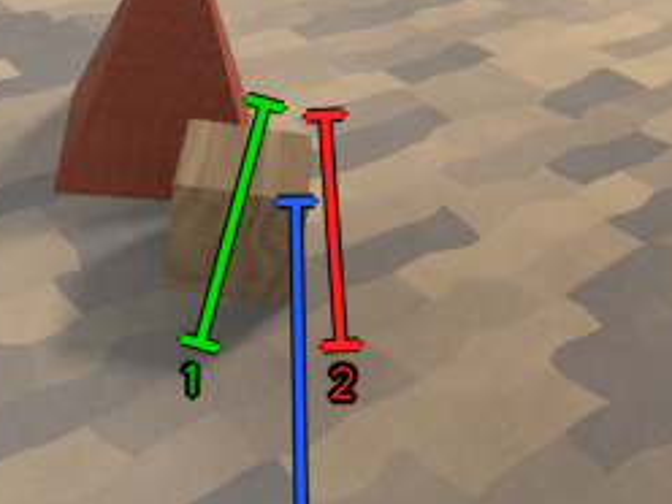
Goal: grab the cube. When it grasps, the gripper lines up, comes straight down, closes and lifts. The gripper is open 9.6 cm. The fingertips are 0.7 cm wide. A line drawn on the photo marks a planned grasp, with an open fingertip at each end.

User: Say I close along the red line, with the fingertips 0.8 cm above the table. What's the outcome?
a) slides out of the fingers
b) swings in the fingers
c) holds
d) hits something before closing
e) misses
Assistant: e
